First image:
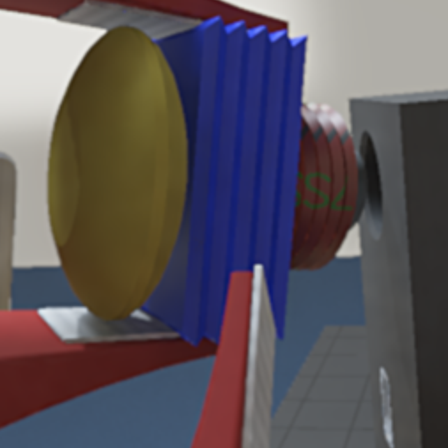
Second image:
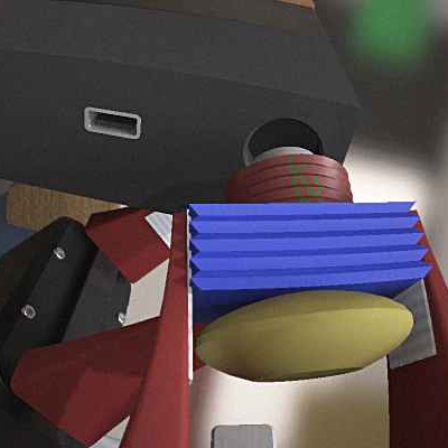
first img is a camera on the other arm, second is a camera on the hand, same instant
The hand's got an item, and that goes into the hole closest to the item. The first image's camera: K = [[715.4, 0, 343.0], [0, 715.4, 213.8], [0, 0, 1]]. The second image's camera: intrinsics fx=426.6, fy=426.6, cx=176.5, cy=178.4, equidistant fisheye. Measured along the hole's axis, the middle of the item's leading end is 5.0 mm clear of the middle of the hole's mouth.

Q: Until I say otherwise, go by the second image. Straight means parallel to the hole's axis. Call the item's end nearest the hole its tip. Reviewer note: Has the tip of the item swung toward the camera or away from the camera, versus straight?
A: The tip has swung 26° toward the camera.

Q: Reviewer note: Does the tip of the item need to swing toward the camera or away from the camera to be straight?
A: The tip needs to swing 26° away from the camera.

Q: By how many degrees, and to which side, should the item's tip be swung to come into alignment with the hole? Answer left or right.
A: 5 degrees, right
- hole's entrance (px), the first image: (370,185)
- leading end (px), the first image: (341,189)
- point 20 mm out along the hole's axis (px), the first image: (253,197)
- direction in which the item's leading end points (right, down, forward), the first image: [0.84, 0.04, 0.55]
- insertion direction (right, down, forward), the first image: [0.98, -0.11, 0.15]
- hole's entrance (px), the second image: (283,154)
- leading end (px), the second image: (283,166)
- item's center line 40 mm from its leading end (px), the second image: (305,349)
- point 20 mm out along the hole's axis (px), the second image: (285,207)
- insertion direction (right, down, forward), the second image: [0.18, -0.56, 0.81]
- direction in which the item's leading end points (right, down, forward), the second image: [0.00, -0.85, 0.52]
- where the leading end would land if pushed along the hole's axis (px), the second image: (282,154)
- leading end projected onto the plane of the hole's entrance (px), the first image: (370,186)

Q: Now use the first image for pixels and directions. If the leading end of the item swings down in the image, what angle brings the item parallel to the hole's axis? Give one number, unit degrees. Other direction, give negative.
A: -8
